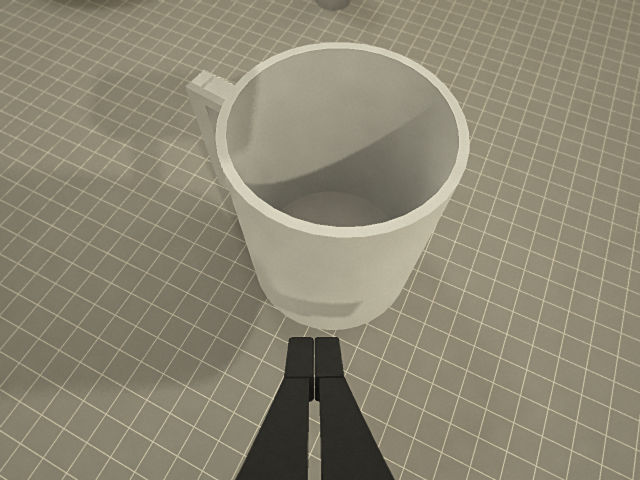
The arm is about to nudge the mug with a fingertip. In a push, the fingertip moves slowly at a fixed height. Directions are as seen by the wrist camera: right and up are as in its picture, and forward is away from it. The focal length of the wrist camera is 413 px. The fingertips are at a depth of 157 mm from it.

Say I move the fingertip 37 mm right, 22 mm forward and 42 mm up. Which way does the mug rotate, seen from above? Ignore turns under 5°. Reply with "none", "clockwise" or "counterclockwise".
counterclockwise

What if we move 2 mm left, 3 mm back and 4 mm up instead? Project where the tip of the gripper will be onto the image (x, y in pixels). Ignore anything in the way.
(308, 340)

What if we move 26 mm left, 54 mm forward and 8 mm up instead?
(265, 304)

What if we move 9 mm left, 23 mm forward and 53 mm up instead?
(293, 213)

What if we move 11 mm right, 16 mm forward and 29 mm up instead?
(341, 269)

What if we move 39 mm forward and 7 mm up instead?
(315, 312)

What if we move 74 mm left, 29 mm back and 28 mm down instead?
(73, 463)
